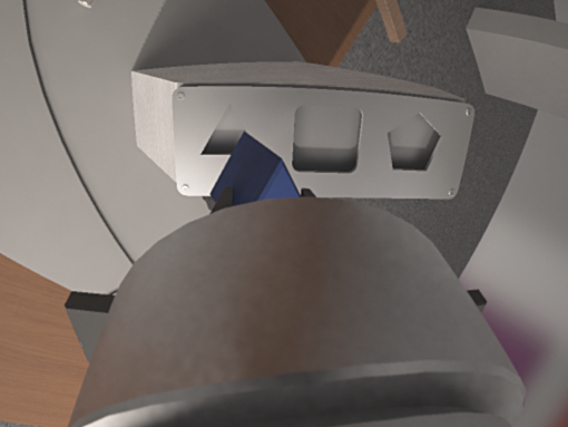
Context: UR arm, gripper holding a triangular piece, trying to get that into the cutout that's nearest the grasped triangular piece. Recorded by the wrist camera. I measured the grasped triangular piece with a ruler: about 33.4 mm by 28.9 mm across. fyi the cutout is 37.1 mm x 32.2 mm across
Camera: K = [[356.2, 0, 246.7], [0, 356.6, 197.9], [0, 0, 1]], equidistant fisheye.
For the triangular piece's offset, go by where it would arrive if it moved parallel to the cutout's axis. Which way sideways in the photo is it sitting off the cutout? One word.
right
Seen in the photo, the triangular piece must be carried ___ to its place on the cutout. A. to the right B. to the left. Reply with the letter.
B
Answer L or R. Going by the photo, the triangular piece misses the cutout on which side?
R
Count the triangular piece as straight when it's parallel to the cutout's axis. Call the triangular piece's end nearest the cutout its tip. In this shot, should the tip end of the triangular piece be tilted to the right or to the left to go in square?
It should be tilted to the right.
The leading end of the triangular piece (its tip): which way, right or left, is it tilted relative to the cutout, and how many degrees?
Left, 22°
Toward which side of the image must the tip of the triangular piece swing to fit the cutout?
Right
